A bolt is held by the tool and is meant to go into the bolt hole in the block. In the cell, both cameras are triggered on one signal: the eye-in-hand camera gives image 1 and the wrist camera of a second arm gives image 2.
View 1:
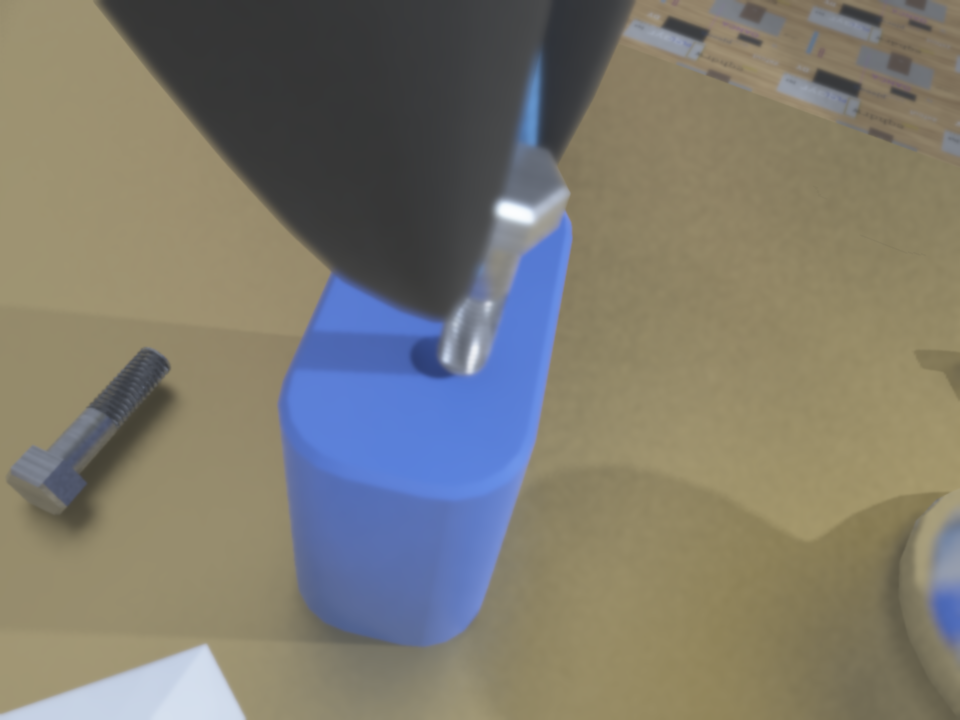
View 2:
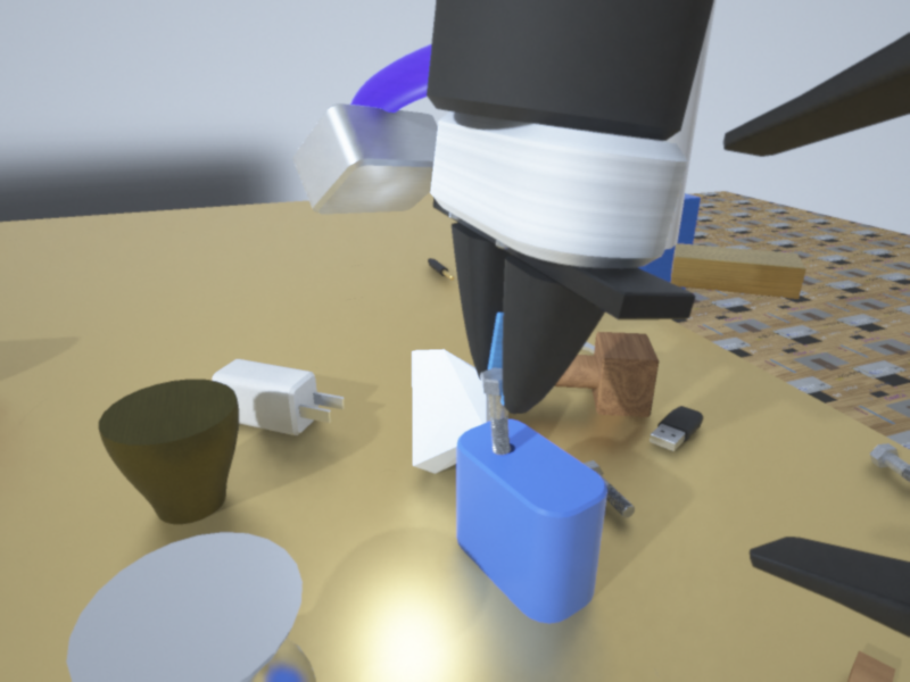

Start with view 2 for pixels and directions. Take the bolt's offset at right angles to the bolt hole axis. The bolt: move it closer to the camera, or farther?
Farther

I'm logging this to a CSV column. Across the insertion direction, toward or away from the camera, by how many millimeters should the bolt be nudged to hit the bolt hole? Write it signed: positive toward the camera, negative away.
-2.3

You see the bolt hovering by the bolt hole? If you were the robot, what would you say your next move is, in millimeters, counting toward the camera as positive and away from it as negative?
-2.3 mm

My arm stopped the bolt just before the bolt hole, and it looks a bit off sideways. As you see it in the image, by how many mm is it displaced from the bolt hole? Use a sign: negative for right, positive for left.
+1.6 mm

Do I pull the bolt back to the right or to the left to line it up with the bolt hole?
right

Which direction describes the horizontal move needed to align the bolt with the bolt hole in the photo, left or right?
Right

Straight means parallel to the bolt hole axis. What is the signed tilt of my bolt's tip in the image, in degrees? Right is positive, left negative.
5.2°
